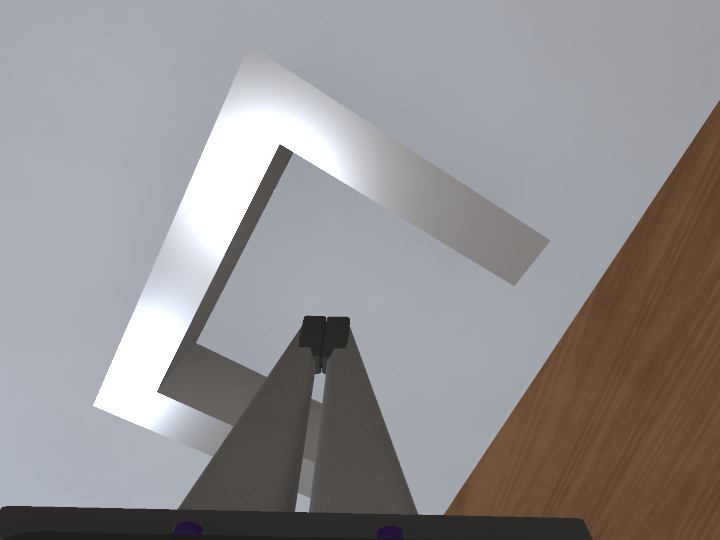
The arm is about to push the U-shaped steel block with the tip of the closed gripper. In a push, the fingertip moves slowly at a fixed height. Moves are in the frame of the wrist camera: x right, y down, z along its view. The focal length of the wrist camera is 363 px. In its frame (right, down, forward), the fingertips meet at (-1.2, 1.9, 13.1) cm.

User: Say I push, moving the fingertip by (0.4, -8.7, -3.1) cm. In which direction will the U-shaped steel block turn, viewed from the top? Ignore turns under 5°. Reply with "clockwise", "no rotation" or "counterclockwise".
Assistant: counterclockwise

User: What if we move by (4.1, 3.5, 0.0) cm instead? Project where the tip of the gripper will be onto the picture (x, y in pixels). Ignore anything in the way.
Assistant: (441, 420)
